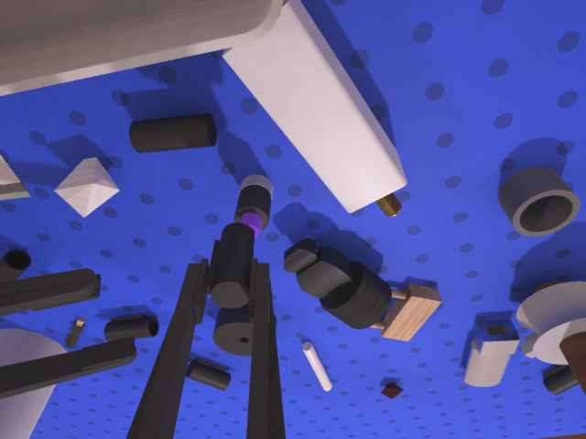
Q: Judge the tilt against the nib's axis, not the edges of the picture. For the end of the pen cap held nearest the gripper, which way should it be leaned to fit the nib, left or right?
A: left
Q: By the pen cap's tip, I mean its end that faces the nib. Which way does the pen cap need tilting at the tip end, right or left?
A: Right
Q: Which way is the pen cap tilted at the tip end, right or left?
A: Left
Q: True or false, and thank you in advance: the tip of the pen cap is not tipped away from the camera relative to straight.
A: False
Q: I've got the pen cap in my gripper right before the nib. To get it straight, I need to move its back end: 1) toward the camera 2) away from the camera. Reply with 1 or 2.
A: 2
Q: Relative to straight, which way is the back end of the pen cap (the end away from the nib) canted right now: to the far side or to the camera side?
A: Camera side
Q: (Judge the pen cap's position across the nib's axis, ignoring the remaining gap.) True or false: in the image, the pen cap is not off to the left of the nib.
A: False
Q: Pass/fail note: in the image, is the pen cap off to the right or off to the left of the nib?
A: Off to the left
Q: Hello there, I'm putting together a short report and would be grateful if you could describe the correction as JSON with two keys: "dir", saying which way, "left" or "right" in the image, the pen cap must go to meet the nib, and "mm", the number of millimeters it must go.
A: {"dir": "right", "mm": 4.9}
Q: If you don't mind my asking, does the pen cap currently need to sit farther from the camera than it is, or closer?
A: farther
